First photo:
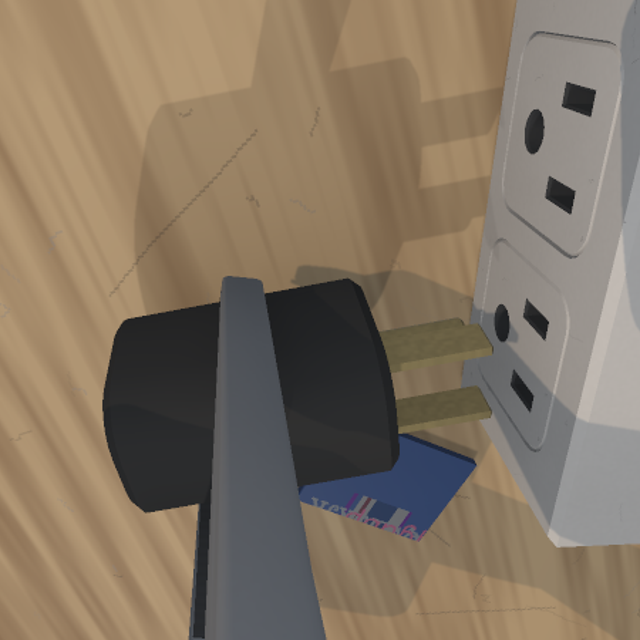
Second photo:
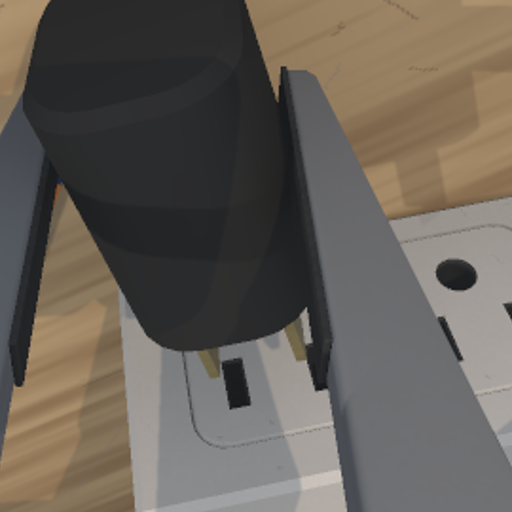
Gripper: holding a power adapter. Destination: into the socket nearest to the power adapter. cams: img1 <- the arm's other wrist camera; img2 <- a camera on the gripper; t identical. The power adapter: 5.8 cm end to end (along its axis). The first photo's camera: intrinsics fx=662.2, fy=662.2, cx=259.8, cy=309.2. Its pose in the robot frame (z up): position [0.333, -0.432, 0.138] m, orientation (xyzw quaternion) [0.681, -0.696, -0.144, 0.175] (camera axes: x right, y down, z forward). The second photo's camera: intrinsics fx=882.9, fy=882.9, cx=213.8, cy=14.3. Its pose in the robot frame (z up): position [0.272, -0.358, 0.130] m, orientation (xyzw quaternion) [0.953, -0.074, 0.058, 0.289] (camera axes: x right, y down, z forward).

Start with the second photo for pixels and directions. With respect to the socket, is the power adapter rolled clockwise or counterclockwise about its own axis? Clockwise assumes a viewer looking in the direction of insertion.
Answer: Clockwise

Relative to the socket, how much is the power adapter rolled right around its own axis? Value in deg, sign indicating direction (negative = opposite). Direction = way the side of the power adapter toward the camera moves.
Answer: -7

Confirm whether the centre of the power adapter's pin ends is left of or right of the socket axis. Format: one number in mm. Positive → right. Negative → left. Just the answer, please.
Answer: -2.0

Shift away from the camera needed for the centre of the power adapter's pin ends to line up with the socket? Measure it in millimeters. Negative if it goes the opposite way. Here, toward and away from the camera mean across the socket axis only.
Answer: 0.0

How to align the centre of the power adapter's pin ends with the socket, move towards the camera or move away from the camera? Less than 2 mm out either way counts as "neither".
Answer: neither

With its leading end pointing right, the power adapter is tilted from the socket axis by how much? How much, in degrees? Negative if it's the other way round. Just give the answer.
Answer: 10

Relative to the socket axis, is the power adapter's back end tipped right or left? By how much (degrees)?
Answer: Left, 10°
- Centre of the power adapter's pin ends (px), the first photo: (475, 351)
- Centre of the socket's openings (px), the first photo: (515, 339)
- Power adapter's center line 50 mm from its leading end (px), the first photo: (174, 405)
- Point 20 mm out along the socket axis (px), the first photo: (392, 343)
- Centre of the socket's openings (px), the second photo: (270, 344)
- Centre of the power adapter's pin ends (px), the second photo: (254, 320)
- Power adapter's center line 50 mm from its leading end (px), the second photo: (150, 72)
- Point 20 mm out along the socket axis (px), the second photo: (260, 257)
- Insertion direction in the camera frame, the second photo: [0.11, 0.82, 0.56]
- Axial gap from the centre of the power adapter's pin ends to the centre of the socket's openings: 6.3 mm
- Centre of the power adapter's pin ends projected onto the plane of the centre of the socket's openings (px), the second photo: (258, 346)
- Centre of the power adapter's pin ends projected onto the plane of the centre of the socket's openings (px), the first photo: (513, 349)
